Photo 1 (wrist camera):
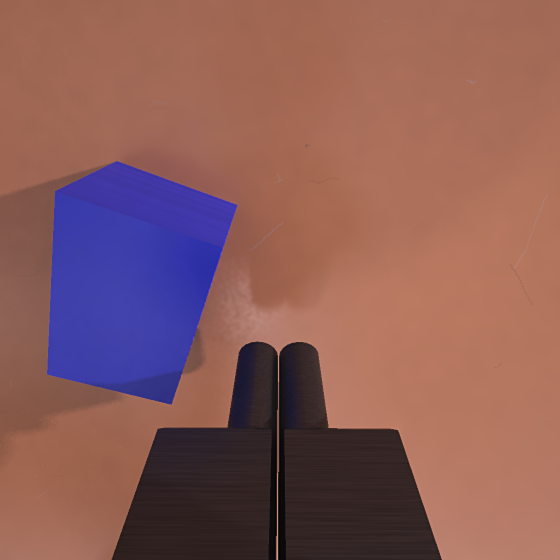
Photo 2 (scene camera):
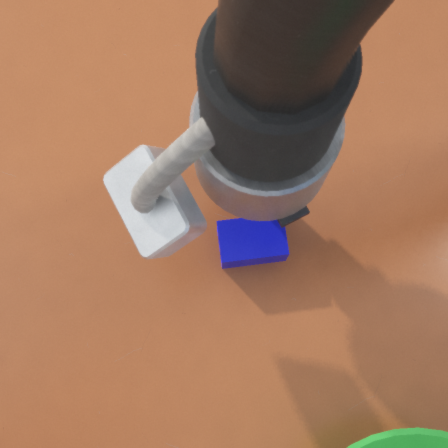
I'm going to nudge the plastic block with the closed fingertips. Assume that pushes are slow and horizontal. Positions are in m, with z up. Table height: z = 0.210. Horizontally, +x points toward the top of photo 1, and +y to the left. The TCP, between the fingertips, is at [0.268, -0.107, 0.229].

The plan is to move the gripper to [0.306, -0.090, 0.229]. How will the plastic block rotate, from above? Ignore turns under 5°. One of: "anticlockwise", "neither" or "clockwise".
anticlockwise

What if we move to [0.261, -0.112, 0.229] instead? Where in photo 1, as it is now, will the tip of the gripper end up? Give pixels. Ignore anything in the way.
[296, 387]

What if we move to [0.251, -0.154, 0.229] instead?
[449, 413]

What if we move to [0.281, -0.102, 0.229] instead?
[257, 327]
